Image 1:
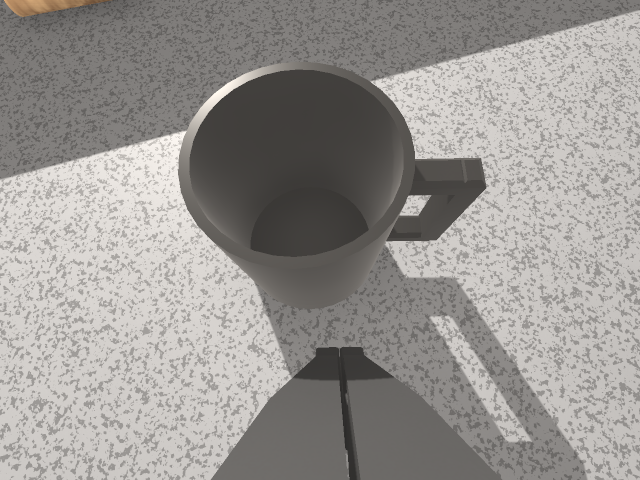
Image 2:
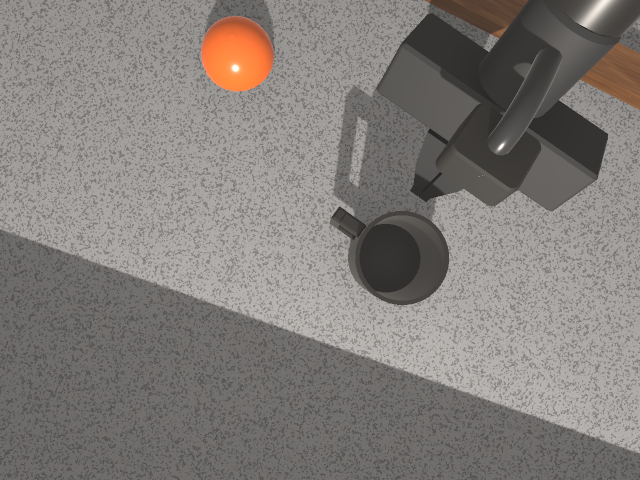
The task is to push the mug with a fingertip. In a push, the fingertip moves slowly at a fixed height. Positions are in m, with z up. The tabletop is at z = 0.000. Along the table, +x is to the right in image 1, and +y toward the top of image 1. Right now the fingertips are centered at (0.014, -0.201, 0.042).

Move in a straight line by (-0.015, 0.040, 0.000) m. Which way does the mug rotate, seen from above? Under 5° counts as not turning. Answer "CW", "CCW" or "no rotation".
CW

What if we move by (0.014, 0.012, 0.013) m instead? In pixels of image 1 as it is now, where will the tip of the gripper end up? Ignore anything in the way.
(379, 333)

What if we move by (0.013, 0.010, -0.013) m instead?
(367, 341)

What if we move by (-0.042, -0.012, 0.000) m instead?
(231, 399)

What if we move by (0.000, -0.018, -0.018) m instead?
(339, 410)

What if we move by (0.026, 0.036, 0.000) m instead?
(399, 277)

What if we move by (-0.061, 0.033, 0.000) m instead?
(195, 284)

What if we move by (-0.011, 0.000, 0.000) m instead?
(312, 366)
